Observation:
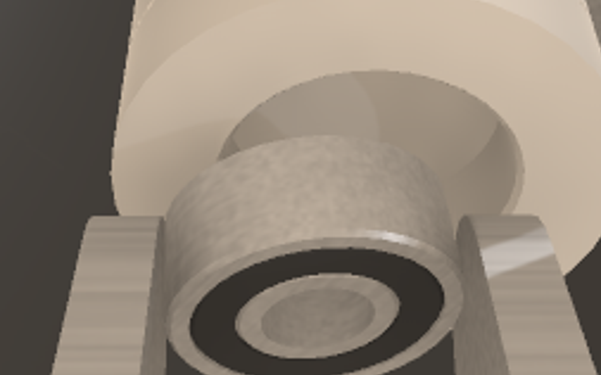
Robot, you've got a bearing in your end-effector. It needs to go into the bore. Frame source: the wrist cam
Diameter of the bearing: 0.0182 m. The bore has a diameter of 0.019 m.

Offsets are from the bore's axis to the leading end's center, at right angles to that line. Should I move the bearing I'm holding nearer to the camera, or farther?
I should move it nearer.

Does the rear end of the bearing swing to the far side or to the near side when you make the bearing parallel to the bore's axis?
Near side

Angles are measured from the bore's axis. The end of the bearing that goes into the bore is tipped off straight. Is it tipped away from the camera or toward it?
toward

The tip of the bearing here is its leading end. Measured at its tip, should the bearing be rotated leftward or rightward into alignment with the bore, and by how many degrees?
Rightward, 5°

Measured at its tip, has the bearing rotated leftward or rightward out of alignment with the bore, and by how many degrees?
Leftward, 5°
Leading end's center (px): (305,222)
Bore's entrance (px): (369,183)
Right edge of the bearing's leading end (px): (445,204)
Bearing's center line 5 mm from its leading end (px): (315,296)
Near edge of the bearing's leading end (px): (301,137)
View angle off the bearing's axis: 59°
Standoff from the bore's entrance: 1.5 mm
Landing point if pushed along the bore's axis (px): (305,202)
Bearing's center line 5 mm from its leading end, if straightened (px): (307,291)
